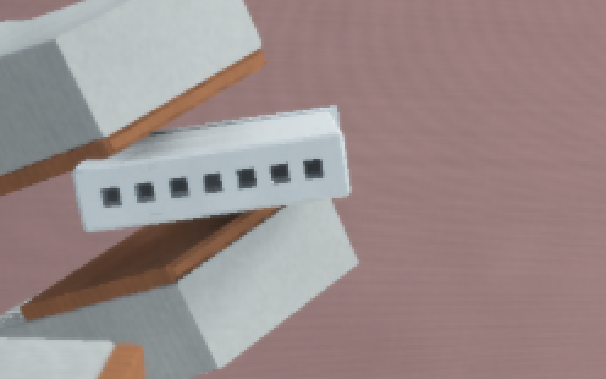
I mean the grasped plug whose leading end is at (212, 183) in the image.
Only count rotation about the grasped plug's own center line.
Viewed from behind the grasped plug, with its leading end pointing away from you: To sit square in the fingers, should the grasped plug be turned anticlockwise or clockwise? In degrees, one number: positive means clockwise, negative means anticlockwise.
16
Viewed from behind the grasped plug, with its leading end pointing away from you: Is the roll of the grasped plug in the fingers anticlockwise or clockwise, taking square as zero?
anticlockwise
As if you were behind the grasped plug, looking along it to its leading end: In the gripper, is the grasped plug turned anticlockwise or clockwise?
anticlockwise
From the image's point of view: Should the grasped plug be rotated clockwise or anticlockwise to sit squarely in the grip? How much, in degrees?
anticlockwise, 16°
